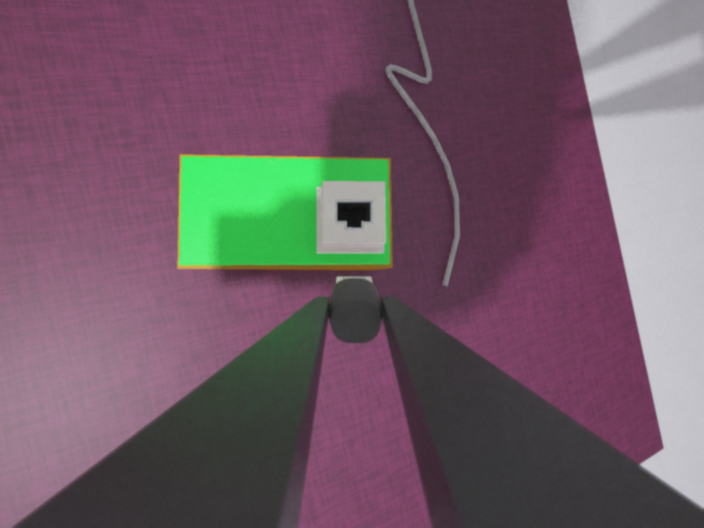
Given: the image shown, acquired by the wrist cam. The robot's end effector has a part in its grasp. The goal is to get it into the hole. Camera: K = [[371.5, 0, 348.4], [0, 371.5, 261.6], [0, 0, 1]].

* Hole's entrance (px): [354, 211]
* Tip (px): [353, 285]
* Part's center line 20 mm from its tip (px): [354, 302]
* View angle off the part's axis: 14 degrees
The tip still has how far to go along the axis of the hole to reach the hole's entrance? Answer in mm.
Unclear from nearly end-on: roughly 0 to 10 mm. A side view would help.
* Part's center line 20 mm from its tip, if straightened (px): [360, 285]
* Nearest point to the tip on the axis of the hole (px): [354, 210]
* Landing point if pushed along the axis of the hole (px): [353, 285]
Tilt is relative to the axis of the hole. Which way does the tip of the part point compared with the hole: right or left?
Right
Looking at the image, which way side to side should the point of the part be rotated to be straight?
Left
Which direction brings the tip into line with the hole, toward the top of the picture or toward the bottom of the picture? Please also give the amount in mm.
Up, 26.1 mm
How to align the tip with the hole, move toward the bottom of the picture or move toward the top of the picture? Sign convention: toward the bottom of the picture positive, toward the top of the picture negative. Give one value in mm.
-26.1
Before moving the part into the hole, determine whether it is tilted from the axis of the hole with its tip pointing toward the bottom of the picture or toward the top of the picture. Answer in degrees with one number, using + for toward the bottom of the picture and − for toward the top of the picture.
-15
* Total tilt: 15 degrees
